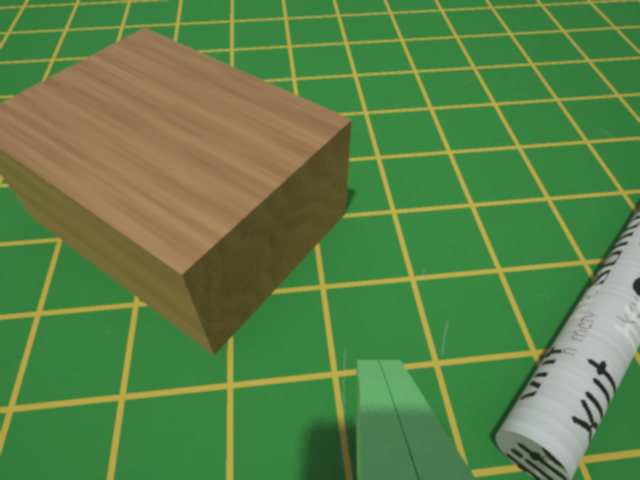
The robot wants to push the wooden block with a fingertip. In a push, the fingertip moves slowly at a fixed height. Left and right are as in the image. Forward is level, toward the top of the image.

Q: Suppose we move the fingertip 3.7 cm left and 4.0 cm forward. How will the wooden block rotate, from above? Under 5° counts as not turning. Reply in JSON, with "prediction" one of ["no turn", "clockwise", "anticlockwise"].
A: {"prediction": "no turn"}
